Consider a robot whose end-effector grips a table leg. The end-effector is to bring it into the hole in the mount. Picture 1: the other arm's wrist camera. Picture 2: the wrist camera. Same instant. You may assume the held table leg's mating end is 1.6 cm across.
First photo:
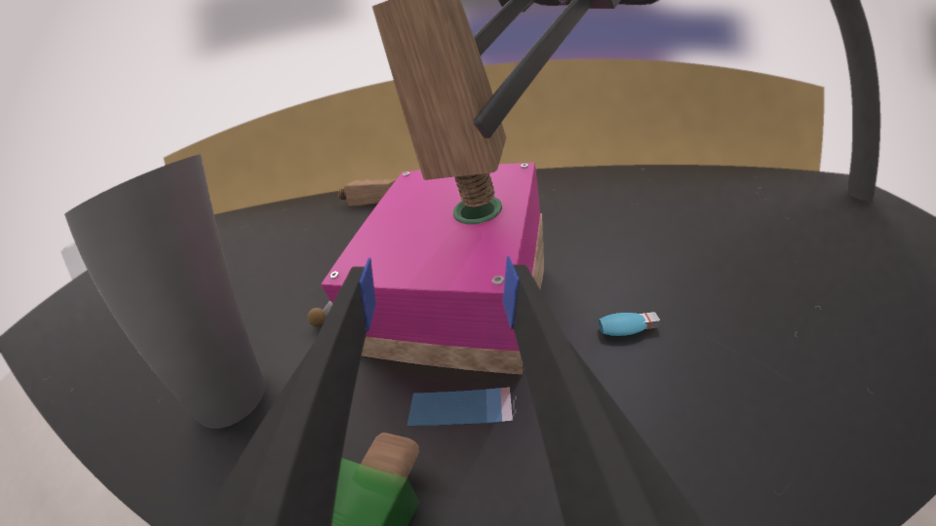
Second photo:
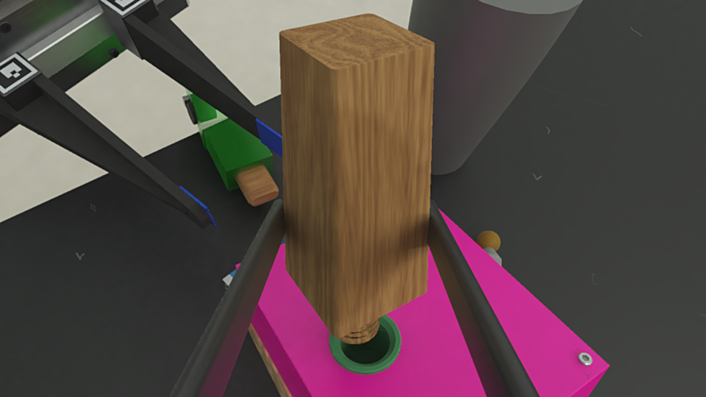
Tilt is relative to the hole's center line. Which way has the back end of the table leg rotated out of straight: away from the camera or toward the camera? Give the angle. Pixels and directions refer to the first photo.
Toward the camera, 3°
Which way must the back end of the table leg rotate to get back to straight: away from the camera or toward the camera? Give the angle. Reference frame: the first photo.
Away from the camera, 3°
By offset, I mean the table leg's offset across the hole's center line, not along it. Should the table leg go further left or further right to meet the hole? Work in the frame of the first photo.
left
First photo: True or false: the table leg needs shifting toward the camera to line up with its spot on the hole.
False
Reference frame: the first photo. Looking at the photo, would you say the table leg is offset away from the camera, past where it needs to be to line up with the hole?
No
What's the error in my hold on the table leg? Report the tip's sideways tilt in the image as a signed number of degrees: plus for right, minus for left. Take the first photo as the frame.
4°
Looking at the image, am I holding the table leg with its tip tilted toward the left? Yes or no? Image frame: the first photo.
No
